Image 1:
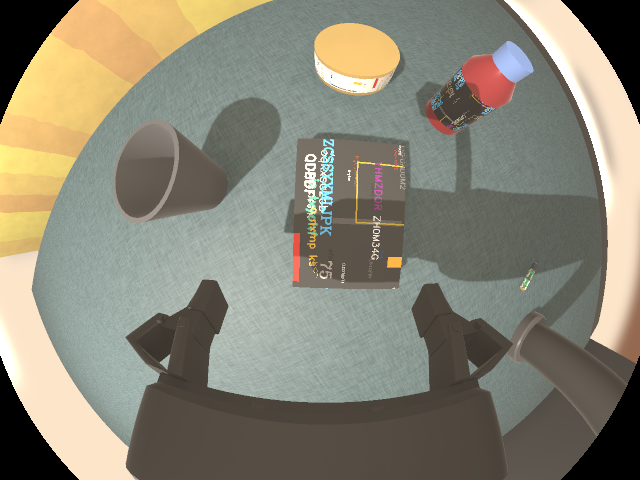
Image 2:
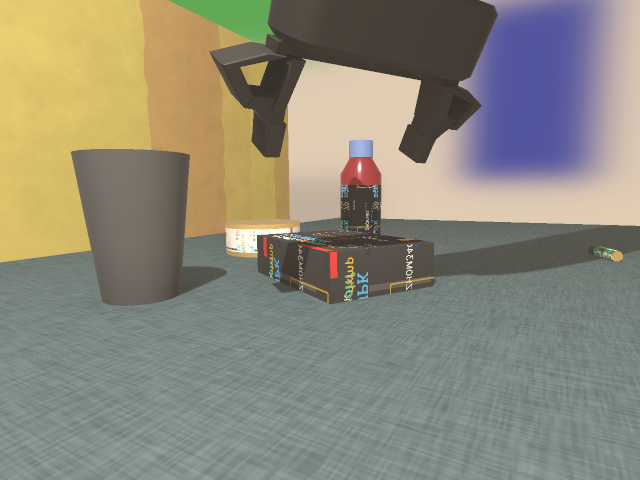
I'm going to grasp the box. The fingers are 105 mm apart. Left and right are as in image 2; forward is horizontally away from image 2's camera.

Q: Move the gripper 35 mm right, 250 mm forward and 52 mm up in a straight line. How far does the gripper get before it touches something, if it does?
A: All the way
